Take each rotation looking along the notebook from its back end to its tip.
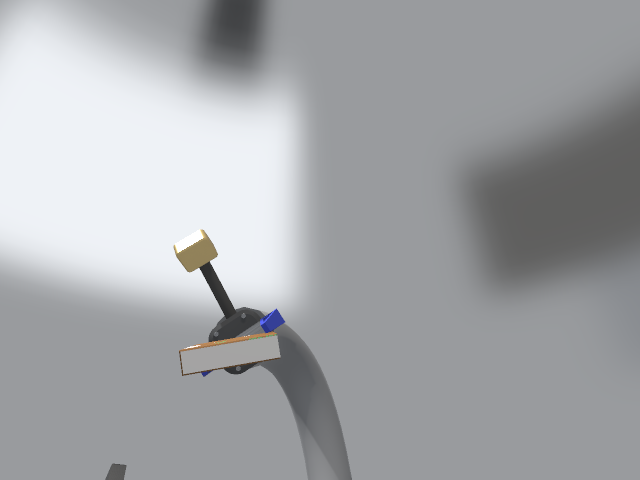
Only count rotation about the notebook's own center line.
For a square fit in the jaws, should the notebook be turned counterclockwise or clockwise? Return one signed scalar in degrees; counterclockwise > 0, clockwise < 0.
-24
